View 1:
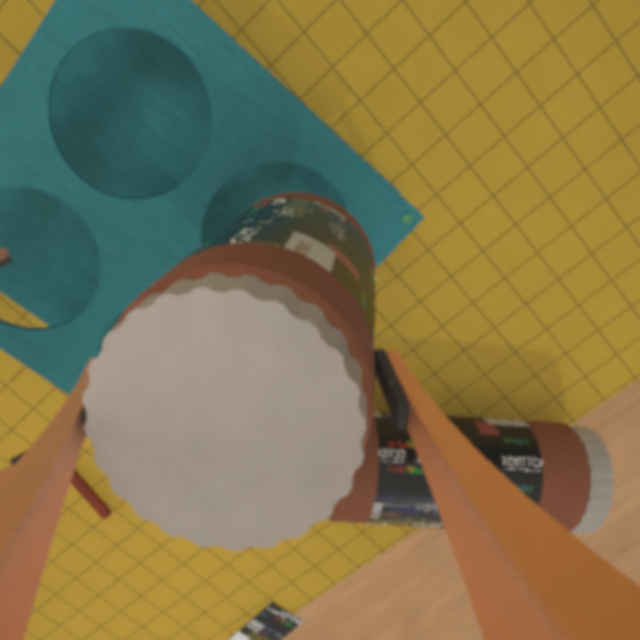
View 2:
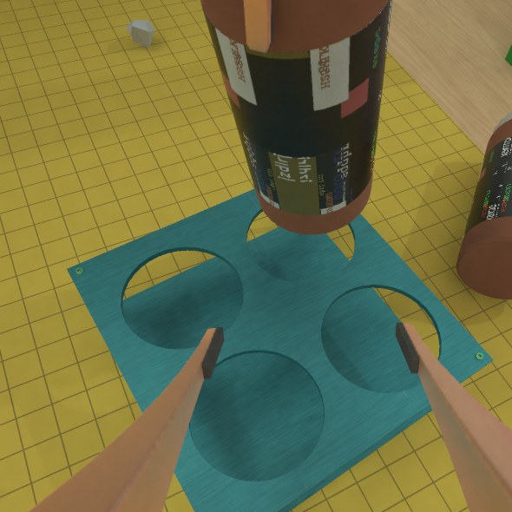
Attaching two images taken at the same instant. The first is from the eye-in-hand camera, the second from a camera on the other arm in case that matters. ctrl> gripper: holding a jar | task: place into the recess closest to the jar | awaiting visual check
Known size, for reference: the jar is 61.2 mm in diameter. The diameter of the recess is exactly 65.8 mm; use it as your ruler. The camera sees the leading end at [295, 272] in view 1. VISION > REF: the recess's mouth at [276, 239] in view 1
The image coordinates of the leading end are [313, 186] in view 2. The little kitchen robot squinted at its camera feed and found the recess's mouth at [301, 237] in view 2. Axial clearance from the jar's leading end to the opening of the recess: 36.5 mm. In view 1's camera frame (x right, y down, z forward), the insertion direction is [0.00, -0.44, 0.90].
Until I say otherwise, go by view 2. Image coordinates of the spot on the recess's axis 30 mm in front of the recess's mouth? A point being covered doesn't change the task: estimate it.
[304, 201]
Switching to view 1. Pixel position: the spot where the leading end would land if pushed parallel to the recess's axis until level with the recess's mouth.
[289, 245]
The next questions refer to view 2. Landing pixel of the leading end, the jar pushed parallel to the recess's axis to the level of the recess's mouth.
[308, 231]
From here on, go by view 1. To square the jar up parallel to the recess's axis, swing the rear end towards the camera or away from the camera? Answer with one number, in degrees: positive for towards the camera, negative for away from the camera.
-8
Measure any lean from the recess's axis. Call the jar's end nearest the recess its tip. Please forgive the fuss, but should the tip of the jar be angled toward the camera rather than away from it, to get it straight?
Yes
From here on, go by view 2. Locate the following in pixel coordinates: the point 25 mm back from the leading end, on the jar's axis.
[310, 153]
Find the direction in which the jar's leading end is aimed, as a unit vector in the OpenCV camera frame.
[0.07, 0.32, 0.95]
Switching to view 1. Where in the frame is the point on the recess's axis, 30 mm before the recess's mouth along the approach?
[280, 260]
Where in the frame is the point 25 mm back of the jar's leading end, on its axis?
[287, 287]
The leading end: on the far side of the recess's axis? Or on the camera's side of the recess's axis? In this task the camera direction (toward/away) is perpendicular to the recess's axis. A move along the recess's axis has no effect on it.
far side
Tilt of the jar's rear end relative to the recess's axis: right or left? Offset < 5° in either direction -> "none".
left
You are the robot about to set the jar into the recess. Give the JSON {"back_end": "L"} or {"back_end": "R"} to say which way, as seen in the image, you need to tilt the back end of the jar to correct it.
{"back_end": "R"}
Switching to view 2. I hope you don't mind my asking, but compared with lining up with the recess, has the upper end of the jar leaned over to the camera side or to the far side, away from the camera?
Camera side
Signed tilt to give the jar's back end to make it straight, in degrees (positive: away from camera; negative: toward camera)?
+10°
